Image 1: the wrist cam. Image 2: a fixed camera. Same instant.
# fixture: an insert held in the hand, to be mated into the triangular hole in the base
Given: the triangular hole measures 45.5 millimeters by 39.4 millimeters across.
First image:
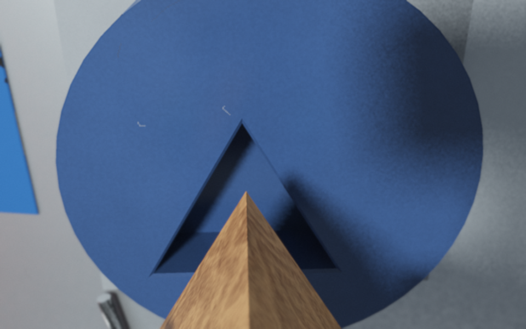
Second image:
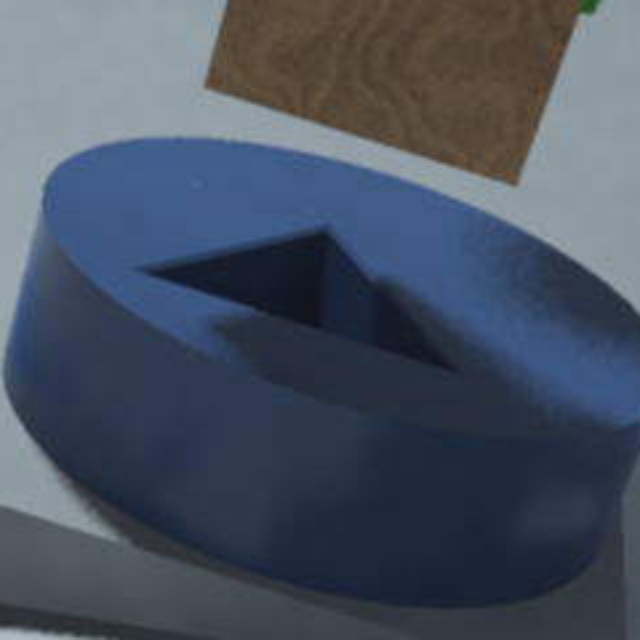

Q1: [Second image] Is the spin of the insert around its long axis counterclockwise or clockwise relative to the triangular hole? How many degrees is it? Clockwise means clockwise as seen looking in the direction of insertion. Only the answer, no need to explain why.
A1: 0 degrees

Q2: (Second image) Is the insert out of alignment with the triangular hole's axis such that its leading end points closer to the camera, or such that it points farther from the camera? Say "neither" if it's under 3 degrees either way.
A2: neither
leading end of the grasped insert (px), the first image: [248, 303]
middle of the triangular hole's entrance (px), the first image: [244, 227]
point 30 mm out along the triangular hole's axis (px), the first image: [245, 316]
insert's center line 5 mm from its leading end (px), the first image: [248, 321]
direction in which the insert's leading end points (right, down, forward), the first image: [-0.04, -0.44, 0.90]
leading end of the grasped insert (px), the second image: [368, 111]
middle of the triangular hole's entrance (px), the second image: [308, 287]
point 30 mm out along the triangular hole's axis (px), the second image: [372, 85]
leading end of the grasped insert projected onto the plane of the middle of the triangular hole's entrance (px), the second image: [312, 288]
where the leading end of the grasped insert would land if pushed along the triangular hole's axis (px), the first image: [246, 227]

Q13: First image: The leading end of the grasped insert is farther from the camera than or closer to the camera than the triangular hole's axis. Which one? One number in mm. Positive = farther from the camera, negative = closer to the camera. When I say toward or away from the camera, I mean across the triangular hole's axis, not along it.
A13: 0.0

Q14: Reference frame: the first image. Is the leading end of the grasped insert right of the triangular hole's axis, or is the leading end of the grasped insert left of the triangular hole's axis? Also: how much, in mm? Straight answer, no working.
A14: right, 0.5 mm

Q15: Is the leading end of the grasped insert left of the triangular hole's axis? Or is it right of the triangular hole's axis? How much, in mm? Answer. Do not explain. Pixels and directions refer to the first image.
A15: right, 0.5 mm
